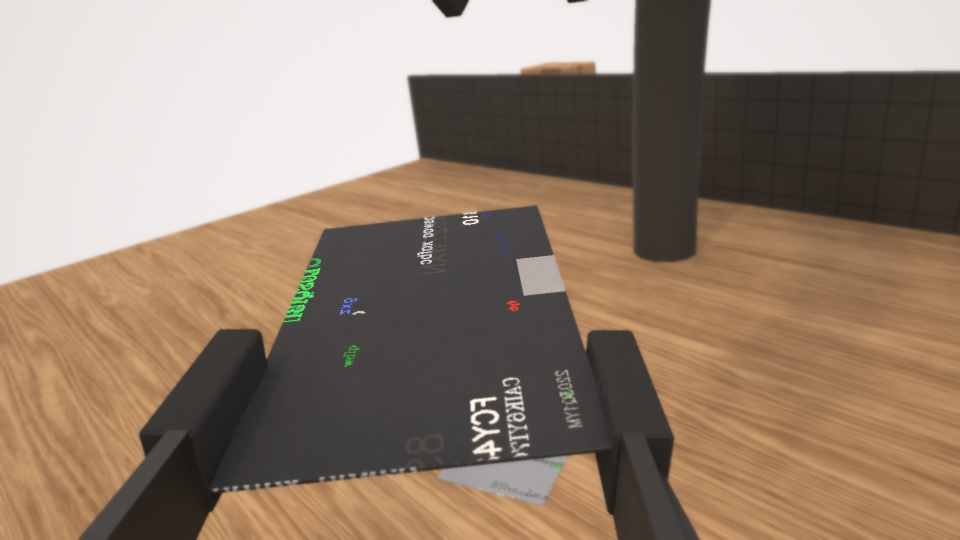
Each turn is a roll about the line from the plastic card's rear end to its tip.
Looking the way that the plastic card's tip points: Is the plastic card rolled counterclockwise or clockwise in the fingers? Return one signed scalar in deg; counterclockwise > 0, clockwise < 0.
5
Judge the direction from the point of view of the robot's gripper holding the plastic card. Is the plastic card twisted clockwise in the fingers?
no
